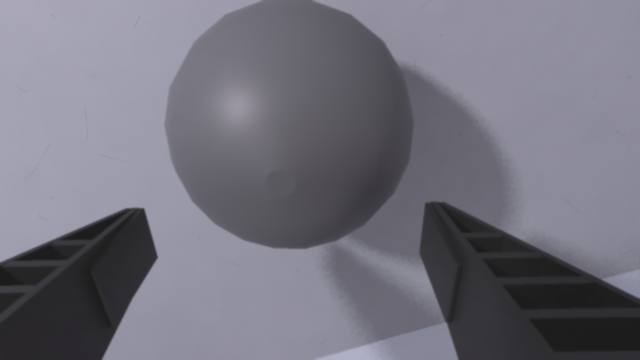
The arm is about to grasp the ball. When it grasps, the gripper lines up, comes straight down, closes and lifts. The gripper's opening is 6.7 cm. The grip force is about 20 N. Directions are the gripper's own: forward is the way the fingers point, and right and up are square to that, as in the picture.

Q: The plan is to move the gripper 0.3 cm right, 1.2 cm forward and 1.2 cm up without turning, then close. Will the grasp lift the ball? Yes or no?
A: Yes

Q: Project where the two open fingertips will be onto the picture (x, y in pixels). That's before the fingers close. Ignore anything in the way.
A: [170, 169] and [424, 164]

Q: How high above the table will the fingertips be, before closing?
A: 3.7 cm

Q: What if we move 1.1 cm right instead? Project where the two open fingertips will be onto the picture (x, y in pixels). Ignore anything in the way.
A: [194, 232] and [465, 227]

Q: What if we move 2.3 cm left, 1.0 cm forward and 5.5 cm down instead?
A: [134, 348] and [330, 346]

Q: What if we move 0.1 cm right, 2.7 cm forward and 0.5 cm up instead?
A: [187, 169] and [405, 164]

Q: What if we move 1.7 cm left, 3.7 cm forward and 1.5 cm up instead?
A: [135, 129] and [343, 124]

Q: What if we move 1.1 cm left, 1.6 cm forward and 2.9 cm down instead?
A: [158, 279] and [365, 276]

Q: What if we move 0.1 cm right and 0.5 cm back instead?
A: [150, 244] and [432, 238]

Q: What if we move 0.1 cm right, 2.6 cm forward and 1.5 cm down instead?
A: [199, 225] and [401, 221]
